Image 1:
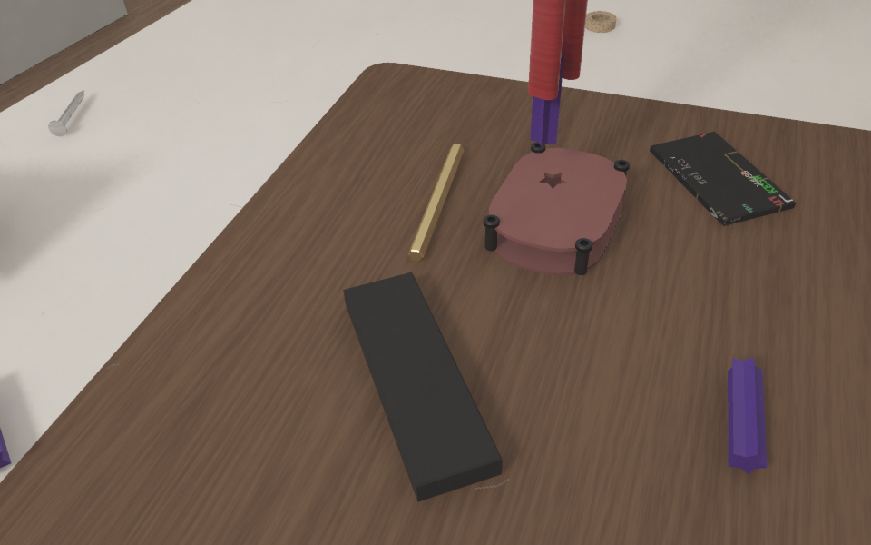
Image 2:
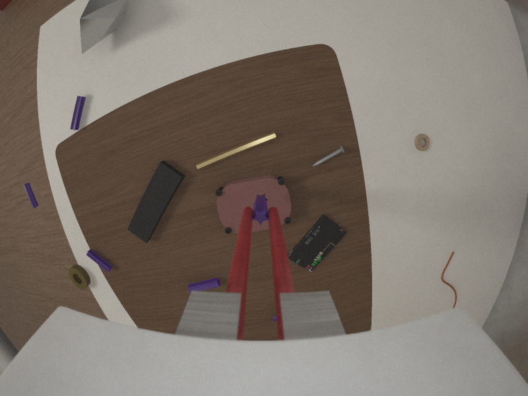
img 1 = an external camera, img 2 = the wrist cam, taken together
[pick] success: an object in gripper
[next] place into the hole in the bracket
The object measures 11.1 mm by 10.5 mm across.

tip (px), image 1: [544, 139]
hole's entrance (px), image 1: [552, 179]
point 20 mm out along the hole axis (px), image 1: [556, 140]
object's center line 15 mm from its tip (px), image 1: [546, 107]
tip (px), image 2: [260, 200]
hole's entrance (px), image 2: [261, 199]
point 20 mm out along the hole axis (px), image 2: [262, 206]
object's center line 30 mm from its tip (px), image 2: [260, 212]
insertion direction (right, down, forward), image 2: [-0.01, -0.28, 0.96]
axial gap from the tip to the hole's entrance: 1.94 cm
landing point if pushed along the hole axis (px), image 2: [260, 194]
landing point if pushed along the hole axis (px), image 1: [541, 177]

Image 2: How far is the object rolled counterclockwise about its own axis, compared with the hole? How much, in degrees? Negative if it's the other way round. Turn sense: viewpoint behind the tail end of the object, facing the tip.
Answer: -11

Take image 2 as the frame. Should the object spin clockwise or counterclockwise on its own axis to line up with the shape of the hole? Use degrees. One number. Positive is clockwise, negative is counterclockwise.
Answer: -11

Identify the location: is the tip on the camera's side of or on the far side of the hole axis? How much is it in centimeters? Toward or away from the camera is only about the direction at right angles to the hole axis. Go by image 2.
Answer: camera's side, 0.51 cm
